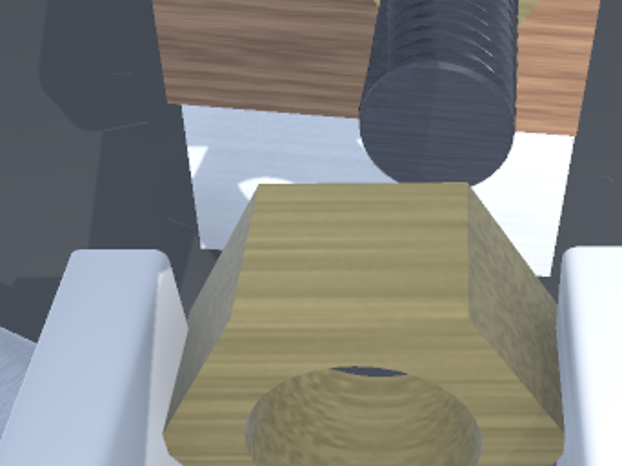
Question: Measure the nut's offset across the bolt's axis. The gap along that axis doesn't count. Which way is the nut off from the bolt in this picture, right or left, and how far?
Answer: Left, 4 mm

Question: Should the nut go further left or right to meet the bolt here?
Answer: right

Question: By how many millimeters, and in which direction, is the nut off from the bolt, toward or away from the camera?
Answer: 1 mm toward the camera

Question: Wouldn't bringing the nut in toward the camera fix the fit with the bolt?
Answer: No

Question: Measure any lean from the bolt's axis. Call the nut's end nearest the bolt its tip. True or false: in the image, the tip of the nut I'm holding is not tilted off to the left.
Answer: False
